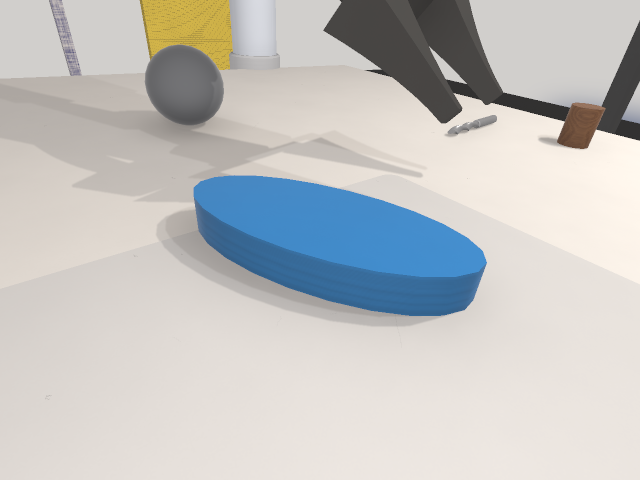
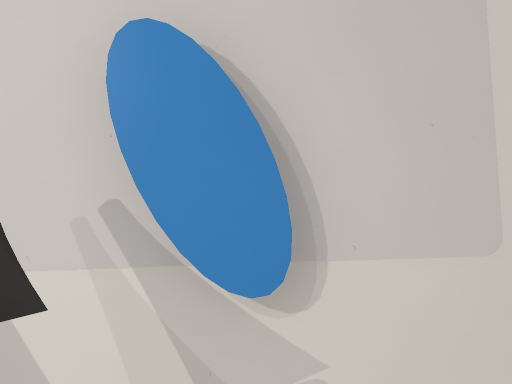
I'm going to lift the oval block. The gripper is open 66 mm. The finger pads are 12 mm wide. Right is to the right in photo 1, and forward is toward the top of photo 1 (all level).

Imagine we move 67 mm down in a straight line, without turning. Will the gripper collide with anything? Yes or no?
Yes
